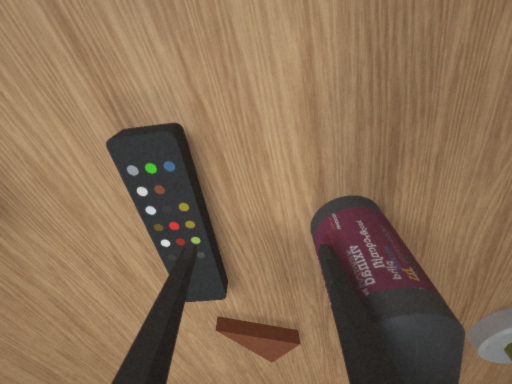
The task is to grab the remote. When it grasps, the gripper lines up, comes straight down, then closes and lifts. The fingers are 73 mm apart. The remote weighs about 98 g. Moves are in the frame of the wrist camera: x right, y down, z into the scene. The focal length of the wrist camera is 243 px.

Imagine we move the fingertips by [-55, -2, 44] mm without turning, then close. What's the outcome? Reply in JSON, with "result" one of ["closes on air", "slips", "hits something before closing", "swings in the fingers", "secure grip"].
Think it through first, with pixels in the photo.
Open fingertips: [140, 232] and [233, 232]
Their height above the table: 12 mm
Way in: clear.
The fingers overlap it by 6 mm from their tips.
Width at the pads: 43 mm
Once gripped, the pads press on it about 5° from head-on.
Weight: about 98 g
Center of mass: [182, 230], 1 mm horizontally from the middle of where it's gripped
The pads can hold that.
Answer: {"result": "secure grip"}

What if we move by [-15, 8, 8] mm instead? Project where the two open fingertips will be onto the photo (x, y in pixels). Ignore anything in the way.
[176, 257] and [291, 258]

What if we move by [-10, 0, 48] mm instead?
[198, 234] and [290, 234]

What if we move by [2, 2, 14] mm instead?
[205, 246] and [316, 246]

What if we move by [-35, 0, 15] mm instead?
[150, 243] and [260, 243]

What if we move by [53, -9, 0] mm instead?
[284, 233] and [406, 233]

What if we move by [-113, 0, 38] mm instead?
[60, 236] and [156, 236]

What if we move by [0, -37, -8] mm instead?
[193, 187] and [322, 187]

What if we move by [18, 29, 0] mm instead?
[226, 296] and [347, 297]
